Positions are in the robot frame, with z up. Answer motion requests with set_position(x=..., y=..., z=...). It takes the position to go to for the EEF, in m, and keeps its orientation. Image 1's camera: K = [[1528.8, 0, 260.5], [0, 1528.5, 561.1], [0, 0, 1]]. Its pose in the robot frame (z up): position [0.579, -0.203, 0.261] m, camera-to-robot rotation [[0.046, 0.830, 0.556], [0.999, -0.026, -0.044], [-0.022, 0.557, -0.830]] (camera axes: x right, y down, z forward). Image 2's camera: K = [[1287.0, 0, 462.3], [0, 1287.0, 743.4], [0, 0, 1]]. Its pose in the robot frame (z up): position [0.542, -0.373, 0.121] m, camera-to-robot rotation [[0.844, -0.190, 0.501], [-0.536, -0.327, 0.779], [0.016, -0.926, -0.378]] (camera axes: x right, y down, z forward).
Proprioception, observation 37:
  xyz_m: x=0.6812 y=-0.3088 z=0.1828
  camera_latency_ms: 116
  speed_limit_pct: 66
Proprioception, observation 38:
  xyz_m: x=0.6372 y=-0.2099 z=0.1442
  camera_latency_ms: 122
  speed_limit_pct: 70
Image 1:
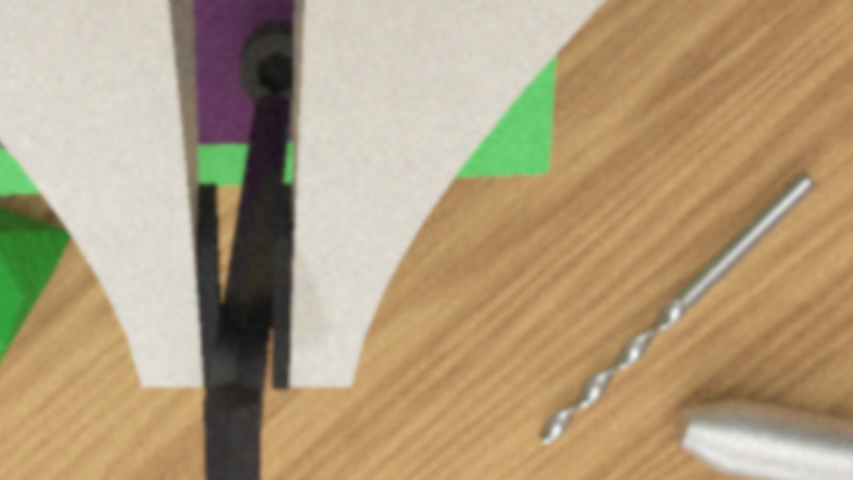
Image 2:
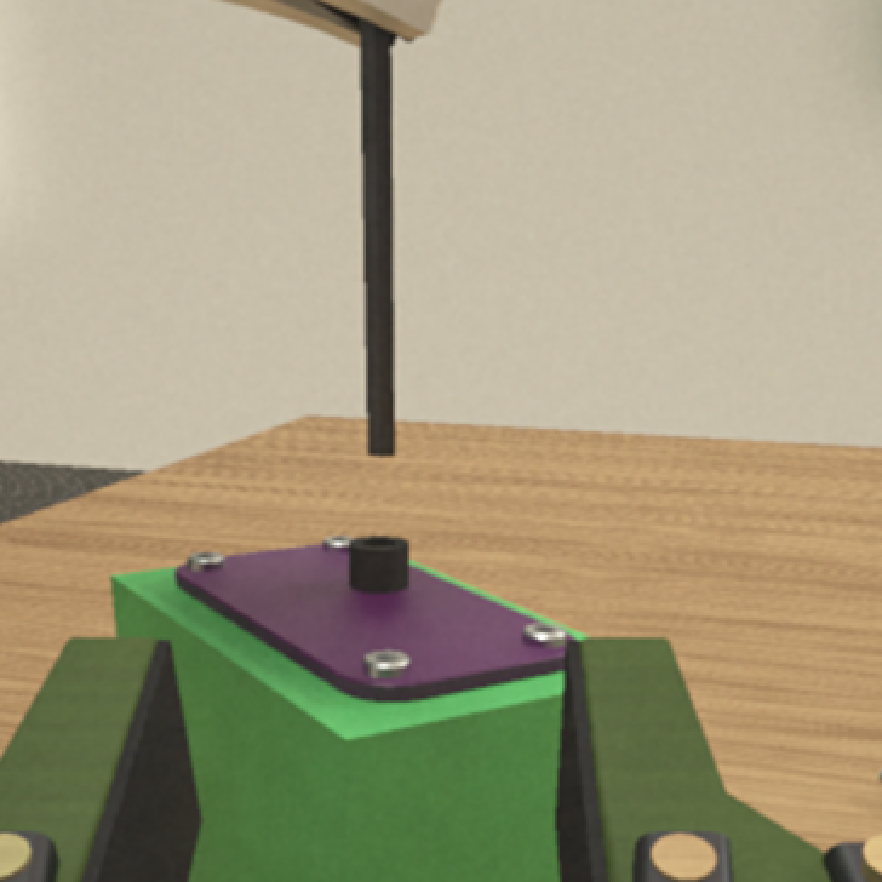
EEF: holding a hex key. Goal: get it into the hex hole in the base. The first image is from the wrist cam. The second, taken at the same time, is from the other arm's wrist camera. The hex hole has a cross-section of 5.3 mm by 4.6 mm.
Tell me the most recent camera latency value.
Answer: 122 ms
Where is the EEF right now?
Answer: x=0.6372 y=-0.2099 z=0.1442
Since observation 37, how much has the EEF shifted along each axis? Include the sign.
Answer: x=-0.0440 y=0.0989 z=-0.0386
